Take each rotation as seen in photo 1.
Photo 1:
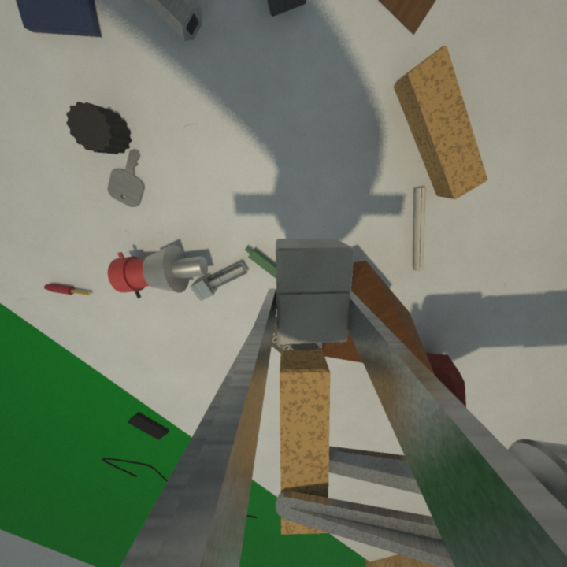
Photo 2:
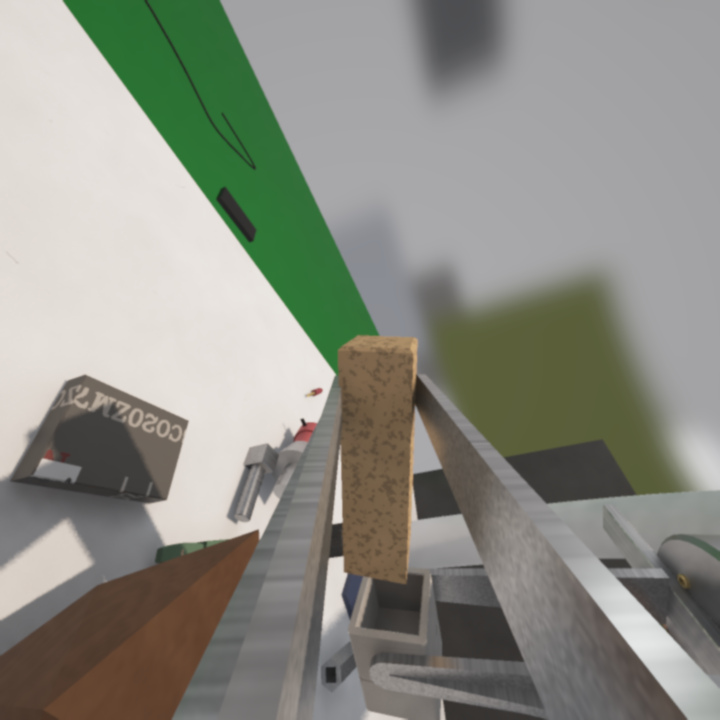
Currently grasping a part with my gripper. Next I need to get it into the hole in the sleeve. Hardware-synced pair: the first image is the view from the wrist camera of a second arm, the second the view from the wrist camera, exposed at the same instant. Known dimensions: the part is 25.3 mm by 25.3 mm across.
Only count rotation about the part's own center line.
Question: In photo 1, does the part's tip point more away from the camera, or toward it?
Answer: toward
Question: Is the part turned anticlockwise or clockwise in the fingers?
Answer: anticlockwise
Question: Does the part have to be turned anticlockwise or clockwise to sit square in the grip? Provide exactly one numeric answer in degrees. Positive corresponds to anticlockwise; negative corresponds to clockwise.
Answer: -14
